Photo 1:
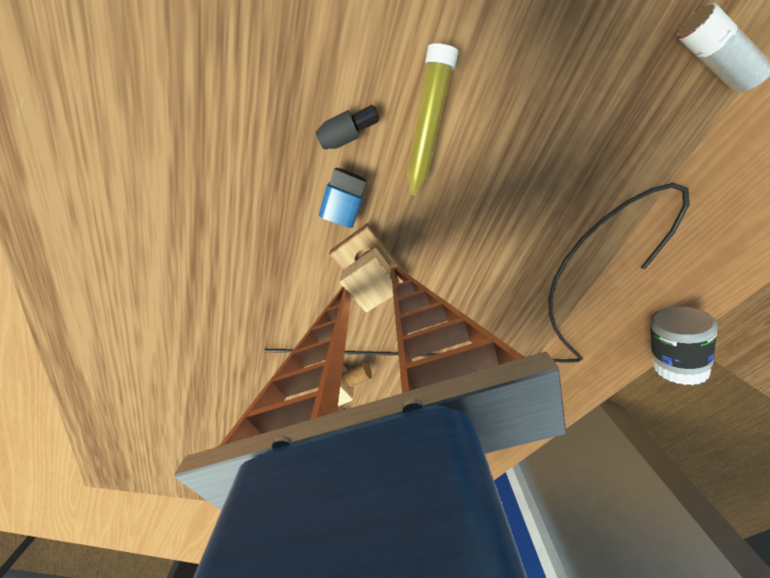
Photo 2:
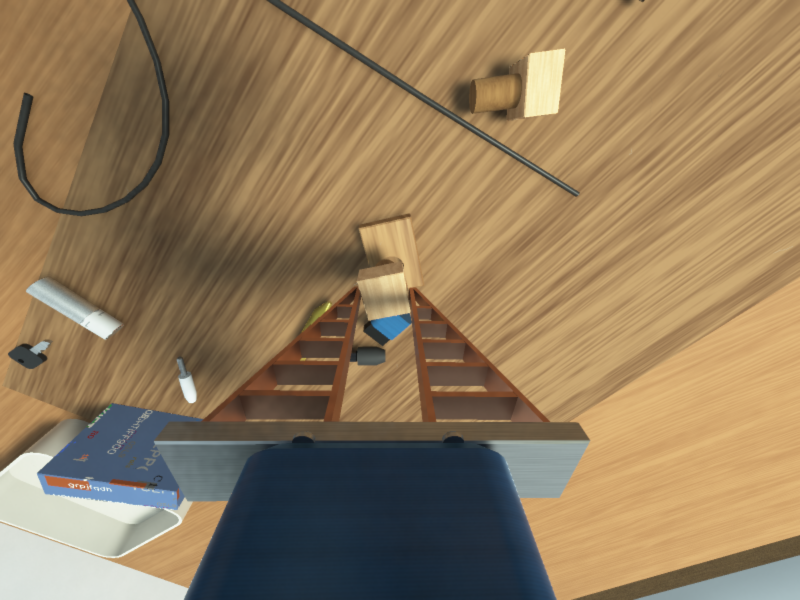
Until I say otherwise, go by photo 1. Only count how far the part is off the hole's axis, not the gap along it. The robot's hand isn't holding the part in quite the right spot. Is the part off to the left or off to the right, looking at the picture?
It's off to the right.

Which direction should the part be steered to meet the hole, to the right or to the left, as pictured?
It should be steered to the left.

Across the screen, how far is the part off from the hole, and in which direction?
3.5 mm to the right

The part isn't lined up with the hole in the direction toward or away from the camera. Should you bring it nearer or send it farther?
Farther

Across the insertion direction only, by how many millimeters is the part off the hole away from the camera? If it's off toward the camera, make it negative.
-1.7 mm

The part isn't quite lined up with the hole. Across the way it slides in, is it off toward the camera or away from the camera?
toward
